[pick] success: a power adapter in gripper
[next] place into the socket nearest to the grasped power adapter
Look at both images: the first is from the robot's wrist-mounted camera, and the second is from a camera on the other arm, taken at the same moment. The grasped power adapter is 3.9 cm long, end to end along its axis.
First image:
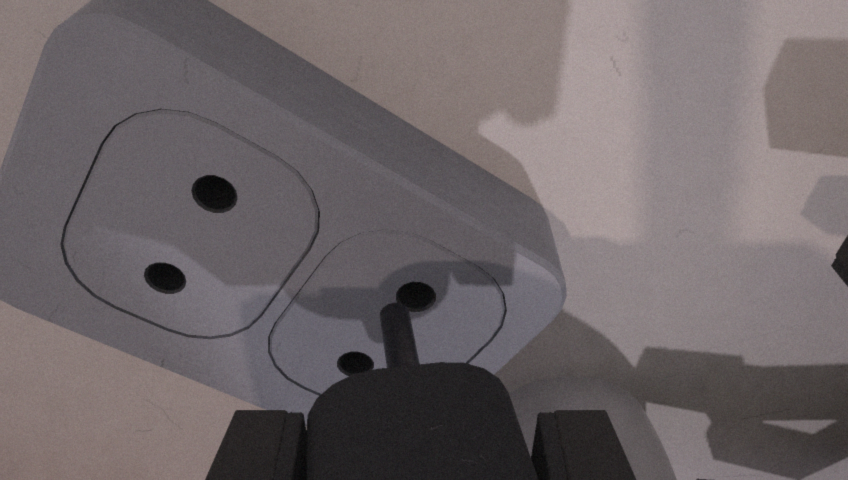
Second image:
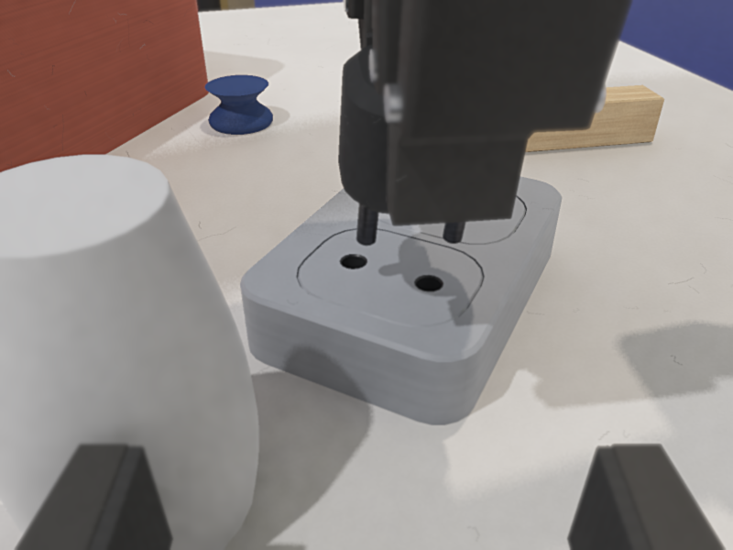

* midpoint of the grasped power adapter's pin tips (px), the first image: (395, 360)
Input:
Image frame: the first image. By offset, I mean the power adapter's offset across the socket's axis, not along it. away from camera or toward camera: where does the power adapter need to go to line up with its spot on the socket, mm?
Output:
away from camera, 4 mm
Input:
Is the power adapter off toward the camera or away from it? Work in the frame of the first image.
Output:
toward
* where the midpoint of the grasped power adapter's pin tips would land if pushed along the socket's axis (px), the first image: (397, 316)
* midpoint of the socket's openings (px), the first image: (384, 332)
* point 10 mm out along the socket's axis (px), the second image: (391, 234)
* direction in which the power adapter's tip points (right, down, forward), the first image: [-0.14, -0.54, 0.83]
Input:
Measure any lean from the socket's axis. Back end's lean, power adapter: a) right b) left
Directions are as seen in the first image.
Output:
a
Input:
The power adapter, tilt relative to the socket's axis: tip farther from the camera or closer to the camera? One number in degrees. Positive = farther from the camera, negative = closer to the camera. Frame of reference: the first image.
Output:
4
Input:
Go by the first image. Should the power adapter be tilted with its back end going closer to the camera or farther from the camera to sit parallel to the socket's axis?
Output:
farther
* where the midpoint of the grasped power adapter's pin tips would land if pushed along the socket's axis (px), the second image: (407, 276)
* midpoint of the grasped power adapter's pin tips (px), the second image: (409, 240)
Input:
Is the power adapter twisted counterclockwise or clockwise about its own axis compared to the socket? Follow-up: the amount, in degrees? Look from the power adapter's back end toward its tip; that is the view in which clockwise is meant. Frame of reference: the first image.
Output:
34 deg counterclockwise
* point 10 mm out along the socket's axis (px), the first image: (381, 377)
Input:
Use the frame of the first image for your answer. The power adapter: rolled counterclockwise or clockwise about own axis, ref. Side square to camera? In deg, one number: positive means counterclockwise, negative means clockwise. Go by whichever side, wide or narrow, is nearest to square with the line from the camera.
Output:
-5
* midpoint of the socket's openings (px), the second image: (390, 272)
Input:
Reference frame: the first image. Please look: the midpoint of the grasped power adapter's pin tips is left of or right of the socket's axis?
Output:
right
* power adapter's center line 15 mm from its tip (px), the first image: (408, 437)
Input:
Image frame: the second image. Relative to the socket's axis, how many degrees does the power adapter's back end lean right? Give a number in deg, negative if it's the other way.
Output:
4
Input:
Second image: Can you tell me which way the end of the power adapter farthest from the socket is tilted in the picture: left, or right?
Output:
Right
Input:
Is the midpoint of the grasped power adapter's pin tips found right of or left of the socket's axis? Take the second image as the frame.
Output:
right
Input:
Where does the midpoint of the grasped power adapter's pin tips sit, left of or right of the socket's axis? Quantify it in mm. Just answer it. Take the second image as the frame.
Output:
4 mm right
